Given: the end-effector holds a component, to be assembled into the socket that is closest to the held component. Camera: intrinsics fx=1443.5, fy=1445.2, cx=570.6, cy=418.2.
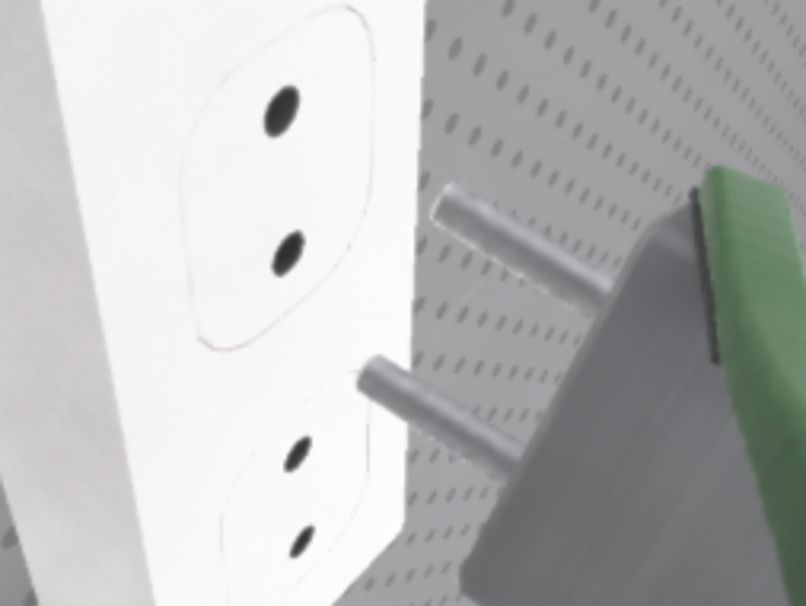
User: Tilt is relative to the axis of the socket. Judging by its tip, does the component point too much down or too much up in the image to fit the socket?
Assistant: up

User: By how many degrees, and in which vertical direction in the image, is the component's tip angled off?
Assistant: 2.9° up

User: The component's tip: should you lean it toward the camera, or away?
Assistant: away

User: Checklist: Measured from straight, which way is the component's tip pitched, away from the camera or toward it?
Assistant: The tip is pitched 8.7° toward the camera.

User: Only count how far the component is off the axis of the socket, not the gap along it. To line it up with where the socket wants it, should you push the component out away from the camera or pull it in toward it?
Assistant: Push out

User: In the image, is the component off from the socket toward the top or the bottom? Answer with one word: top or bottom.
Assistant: bottom
